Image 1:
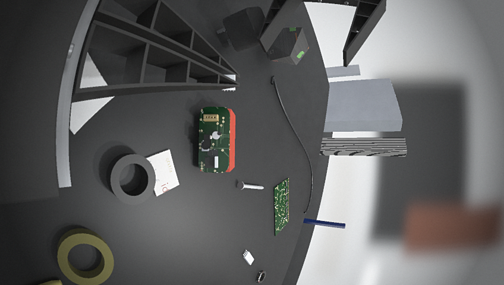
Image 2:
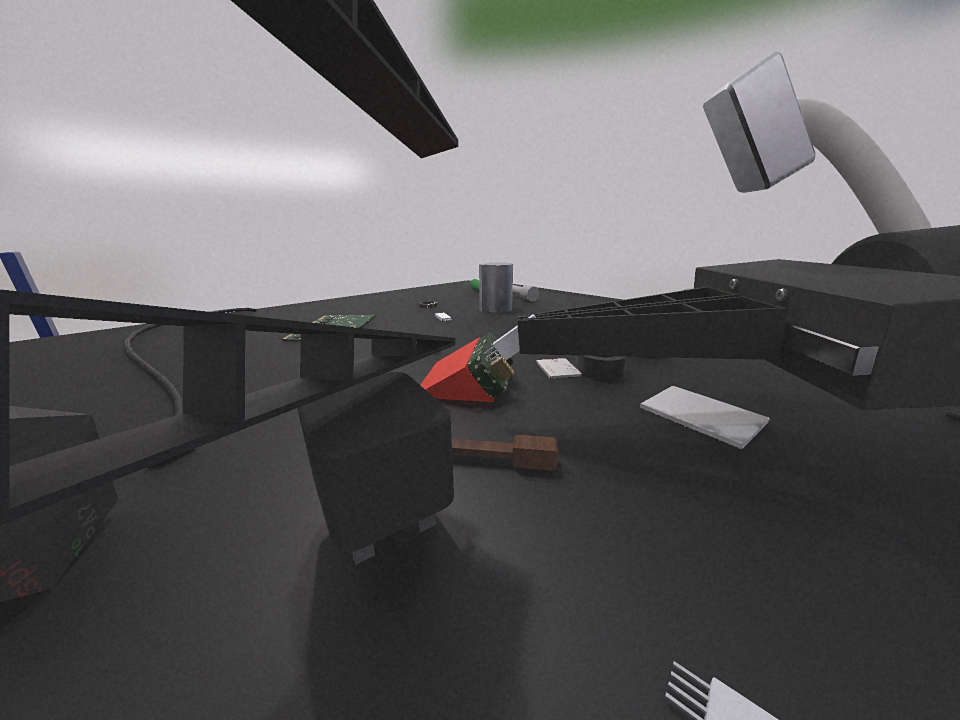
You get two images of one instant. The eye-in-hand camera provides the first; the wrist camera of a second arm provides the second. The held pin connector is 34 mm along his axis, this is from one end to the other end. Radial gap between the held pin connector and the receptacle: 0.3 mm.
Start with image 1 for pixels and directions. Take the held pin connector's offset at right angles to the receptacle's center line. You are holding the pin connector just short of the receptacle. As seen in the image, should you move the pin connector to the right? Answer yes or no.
No
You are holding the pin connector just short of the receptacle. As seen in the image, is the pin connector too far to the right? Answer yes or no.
Yes
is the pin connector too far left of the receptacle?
no
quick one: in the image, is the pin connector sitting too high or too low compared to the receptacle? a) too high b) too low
a
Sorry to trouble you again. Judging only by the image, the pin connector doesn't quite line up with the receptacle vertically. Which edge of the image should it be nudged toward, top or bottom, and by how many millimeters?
Bottom, 23.5 mm
